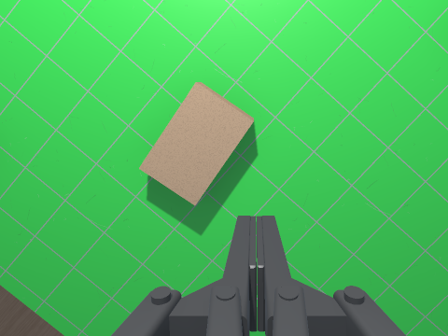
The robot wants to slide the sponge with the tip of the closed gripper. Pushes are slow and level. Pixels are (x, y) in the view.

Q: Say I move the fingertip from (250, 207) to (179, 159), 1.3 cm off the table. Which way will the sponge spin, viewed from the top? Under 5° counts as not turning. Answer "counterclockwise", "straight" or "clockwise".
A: clockwise
